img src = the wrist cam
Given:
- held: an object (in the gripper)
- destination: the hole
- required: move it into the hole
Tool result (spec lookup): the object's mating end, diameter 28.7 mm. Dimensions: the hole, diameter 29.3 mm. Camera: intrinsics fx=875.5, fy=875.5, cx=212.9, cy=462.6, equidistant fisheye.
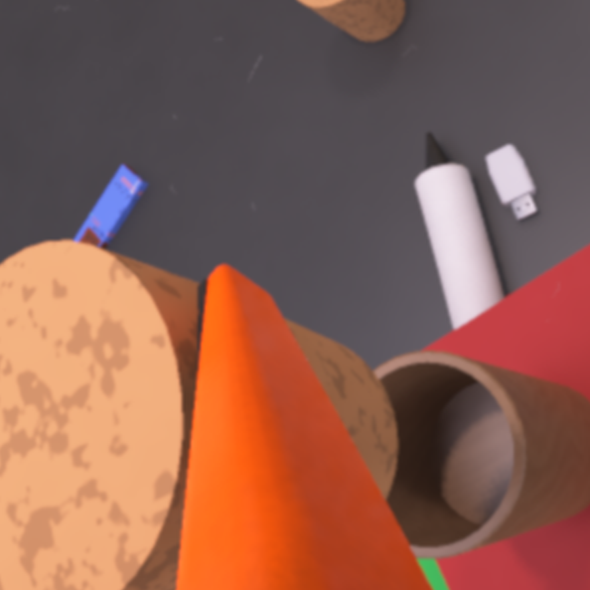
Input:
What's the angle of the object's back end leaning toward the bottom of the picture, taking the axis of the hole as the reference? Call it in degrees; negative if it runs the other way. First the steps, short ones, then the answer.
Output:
Leading end at (296, 447)
30 mm back along its center line: (109, 435)
If it were straight, that would be at (116, 448)
The difference has a component of 13.2 px toward the top of the picture
At about 11.67 px/mm, that's 13.2 / 11.67 = 1.1 mm
Its back end leans asin(1.1 / 30) = 2° that way, so its leading end points toward the bottom of the picture
Final answer: -2
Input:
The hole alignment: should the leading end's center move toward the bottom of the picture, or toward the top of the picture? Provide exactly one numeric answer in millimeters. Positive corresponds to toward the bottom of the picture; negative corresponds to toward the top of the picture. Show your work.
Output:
Leading end at (296, 447), hole at (425, 455)
Gap along the axis ≈ 43.0 mm
Pushed straight in, it lands at (435, 447)
Its miss has a component of 7.9 px toward the top of the picture
Scale that way ≈ 6.4 px/mm
Offset = 7.9 / 6.4 = 1.2 mm
Final answer: +1.2
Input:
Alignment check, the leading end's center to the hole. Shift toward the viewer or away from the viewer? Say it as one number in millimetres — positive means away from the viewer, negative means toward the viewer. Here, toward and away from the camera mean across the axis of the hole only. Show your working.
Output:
Leading end at (296, 447), hole at (425, 455)
Gap along the axis ≈ 43.0 mm
Pushed straight in, it lands at (435, 447)
Its miss has a component of 10.4 px toward the viewer
Scale that way ≈ 5.88 px/mm
Offset = 10.4 / 5.88 = 1.8 mm
Final answer: +1.8
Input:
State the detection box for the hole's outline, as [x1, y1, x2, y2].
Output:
[343, 362, 513, 547]
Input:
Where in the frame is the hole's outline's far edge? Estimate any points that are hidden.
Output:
(343, 455)
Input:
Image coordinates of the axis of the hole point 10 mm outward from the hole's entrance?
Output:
(399, 455)
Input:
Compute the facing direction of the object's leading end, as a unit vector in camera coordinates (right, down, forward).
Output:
[0.61, 0.02, 0.79]
